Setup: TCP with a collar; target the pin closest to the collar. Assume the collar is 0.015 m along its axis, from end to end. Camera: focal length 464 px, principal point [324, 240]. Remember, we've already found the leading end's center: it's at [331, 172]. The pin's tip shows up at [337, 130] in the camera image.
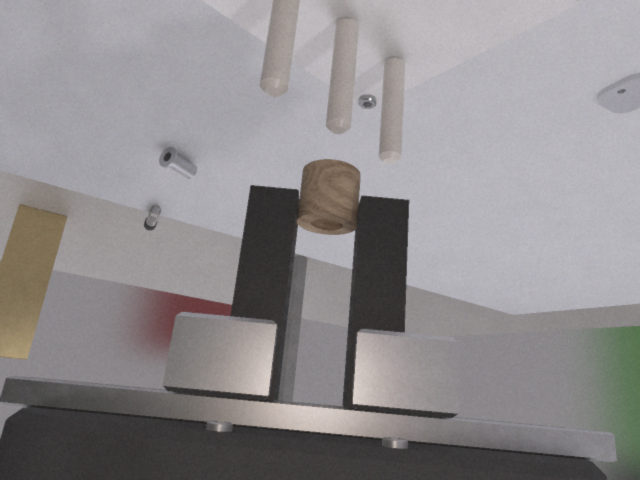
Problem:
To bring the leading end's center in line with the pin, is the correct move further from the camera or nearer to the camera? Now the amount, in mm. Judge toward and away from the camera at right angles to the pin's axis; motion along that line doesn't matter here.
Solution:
nearer, 3 mm

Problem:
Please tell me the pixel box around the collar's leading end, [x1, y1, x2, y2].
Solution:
[302, 158, 360, 185]

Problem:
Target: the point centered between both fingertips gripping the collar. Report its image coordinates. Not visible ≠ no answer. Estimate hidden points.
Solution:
[328, 202]

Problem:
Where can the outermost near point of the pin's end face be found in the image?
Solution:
[338, 126]

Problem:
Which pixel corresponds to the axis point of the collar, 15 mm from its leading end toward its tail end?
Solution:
[326, 224]

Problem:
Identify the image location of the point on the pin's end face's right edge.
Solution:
[345, 131]

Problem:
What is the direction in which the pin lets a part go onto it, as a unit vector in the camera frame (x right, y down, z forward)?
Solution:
[0.09, -0.95, 0.31]

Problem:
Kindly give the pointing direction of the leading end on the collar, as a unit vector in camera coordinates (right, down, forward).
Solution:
[0.09, -0.95, 0.31]

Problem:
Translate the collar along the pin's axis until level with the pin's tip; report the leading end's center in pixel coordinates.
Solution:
[335, 136]

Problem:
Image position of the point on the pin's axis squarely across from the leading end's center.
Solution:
[334, 167]

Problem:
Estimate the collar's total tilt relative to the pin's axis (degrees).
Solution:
0 degrees
